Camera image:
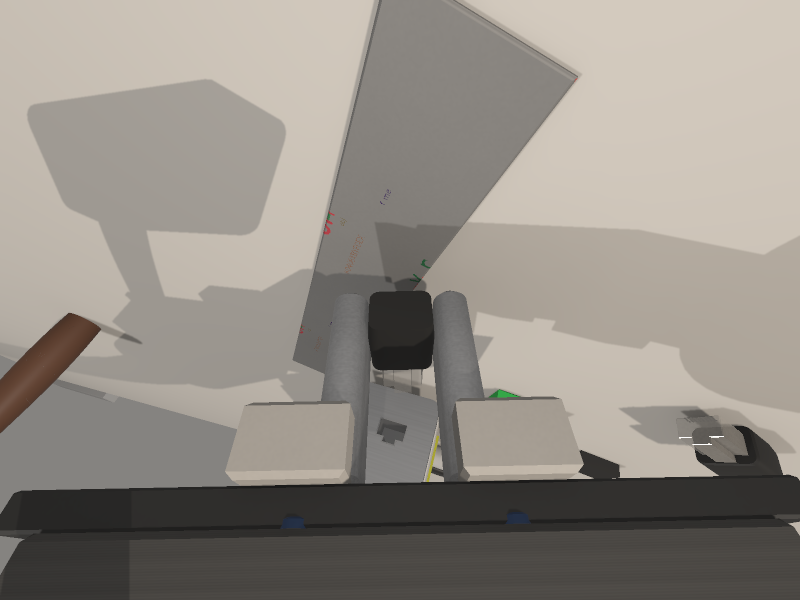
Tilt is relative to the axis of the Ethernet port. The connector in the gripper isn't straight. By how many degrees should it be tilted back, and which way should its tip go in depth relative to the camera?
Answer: 5°, tip away from the camera
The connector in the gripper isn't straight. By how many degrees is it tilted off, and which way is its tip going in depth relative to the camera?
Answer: 5°, tip toward the camera
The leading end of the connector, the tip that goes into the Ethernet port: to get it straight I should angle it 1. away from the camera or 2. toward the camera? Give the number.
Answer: 1
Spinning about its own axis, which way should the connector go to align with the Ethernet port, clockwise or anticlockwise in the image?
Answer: It should go clockwise.
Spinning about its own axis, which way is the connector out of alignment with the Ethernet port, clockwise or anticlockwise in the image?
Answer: It's out anticlockwise.
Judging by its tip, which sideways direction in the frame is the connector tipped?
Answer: Left
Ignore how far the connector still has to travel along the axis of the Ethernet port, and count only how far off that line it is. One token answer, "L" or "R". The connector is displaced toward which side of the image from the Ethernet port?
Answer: R
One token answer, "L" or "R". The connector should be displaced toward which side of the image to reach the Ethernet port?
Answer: L
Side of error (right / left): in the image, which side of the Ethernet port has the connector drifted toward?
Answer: Right
